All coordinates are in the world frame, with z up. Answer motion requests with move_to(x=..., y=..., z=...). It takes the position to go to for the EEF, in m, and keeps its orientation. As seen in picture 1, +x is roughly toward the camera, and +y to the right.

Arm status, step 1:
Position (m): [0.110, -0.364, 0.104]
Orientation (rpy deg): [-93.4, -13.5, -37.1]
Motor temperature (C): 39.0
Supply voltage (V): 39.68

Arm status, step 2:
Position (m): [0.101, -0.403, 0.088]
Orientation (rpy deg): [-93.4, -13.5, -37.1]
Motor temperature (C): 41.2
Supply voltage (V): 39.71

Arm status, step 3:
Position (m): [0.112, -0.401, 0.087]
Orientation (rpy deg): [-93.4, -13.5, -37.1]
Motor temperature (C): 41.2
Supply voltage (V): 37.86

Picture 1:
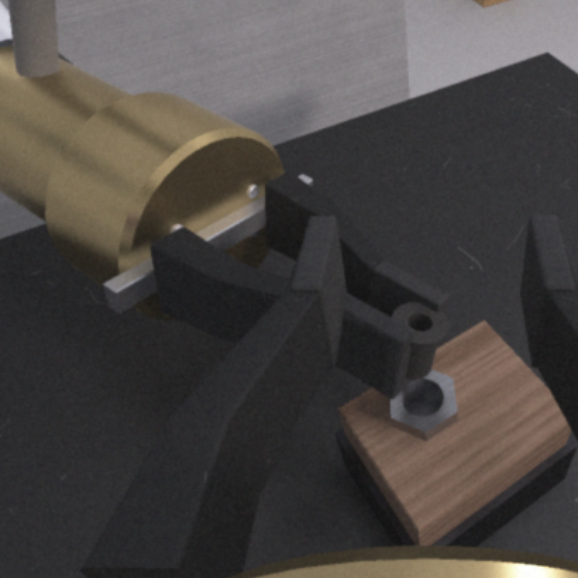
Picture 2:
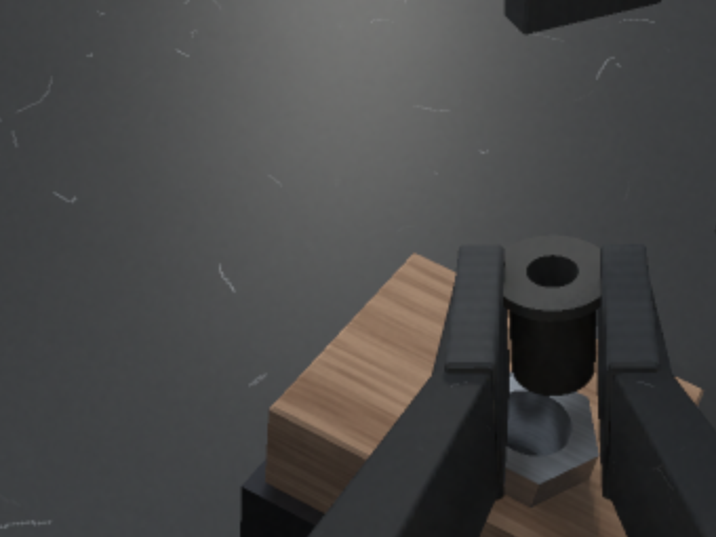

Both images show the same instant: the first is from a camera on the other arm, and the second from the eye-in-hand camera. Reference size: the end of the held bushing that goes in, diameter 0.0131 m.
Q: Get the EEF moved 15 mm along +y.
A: move_to(x=0.112, y=-0.386, z=0.087)
